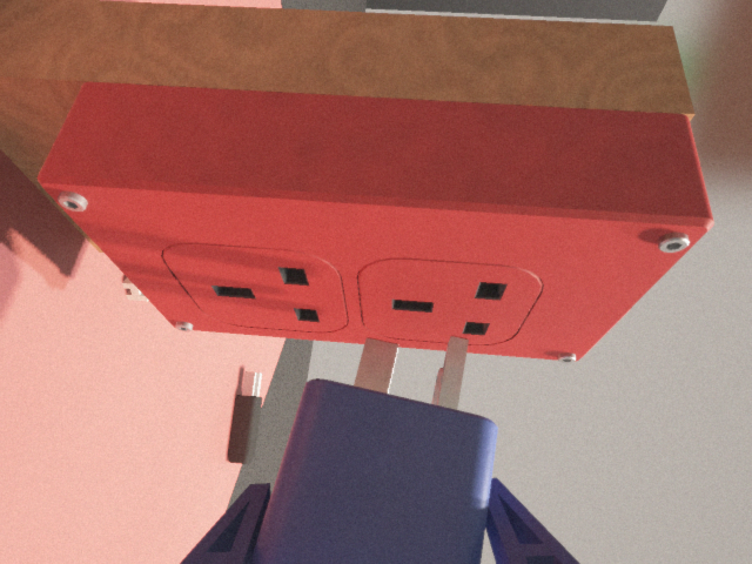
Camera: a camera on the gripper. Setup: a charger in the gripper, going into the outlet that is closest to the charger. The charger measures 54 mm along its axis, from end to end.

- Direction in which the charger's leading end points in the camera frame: [0.23, -0.86, 0.45]
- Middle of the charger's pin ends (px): (412, 349)

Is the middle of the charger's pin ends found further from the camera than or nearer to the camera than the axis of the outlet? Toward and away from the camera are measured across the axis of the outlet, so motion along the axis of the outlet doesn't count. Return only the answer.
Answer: Further
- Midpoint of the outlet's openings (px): (443, 308)

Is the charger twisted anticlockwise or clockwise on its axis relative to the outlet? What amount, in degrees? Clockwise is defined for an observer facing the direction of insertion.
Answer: 1° clockwise
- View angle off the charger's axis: 69°

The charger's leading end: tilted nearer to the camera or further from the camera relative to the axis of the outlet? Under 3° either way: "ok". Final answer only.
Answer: ok
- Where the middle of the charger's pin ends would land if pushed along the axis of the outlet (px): (415, 312)

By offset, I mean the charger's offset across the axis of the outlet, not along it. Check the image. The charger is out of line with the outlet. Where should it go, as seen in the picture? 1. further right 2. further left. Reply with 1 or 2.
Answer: 1
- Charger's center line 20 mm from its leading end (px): (395, 430)
